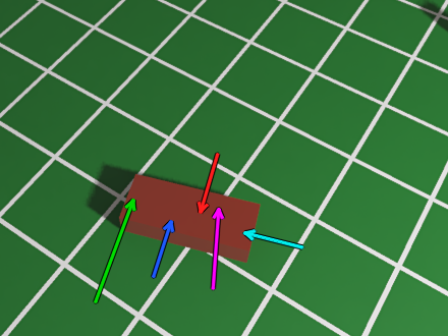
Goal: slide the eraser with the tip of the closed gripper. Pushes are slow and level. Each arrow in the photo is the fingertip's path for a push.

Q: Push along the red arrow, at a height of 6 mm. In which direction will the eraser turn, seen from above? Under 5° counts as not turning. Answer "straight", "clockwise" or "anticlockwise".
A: clockwise
